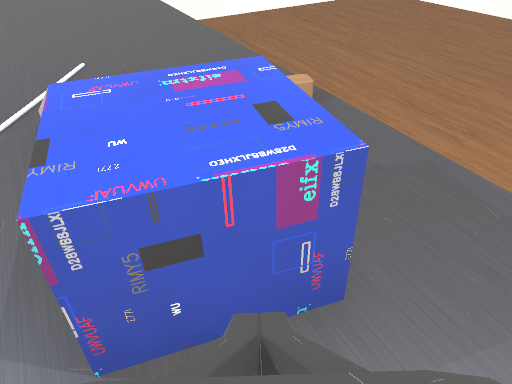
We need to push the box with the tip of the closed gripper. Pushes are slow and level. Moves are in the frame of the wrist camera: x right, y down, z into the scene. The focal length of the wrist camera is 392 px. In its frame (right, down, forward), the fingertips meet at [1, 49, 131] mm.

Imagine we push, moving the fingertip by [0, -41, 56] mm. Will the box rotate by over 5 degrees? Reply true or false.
true

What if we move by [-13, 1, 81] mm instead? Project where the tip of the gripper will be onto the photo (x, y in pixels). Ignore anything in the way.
[234, 283]

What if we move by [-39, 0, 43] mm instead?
[170, 302]
